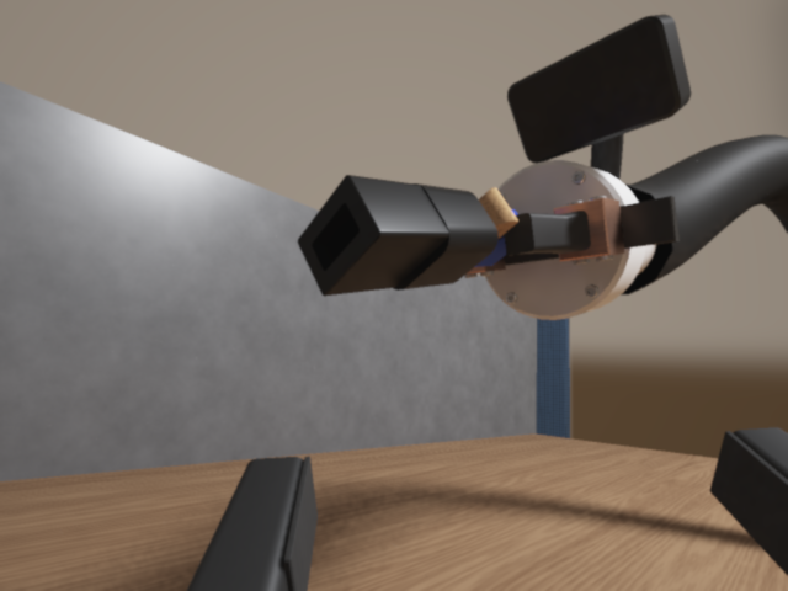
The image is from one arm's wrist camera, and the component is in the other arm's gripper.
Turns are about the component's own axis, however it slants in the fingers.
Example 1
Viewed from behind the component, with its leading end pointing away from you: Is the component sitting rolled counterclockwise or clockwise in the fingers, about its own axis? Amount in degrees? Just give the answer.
Clockwise, 28°
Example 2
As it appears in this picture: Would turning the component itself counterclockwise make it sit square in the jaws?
No
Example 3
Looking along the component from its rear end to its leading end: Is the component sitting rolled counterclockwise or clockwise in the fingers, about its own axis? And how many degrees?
Clockwise, 28°
